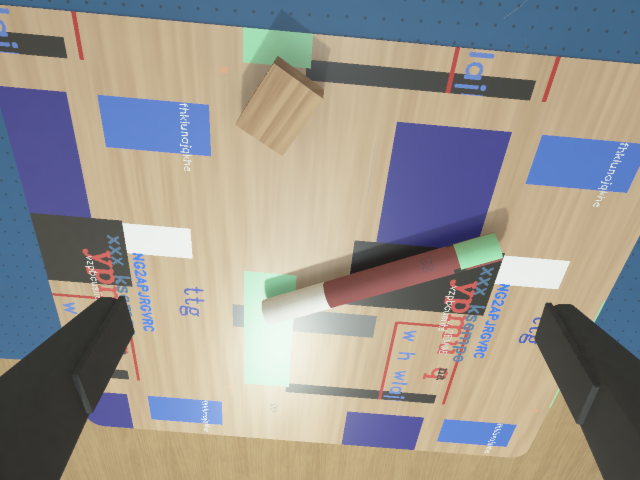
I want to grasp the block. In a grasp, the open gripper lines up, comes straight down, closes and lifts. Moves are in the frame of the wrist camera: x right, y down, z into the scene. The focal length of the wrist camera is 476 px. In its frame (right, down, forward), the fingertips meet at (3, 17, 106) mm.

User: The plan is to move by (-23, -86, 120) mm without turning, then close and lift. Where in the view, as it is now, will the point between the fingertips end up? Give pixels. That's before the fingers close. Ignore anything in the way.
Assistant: (278, 94)

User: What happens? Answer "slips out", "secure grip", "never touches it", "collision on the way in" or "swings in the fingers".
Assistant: secure grip

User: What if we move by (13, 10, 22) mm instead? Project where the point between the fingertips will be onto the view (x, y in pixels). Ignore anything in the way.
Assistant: (379, 340)

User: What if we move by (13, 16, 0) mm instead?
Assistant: (392, 386)

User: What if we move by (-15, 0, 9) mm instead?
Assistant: (268, 311)

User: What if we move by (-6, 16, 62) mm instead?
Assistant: (311, 333)

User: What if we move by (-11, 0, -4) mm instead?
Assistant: (283, 320)

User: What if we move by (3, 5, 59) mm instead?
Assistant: (336, 302)

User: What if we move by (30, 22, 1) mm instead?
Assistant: (466, 413)

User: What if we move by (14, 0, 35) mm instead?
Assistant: (376, 297)
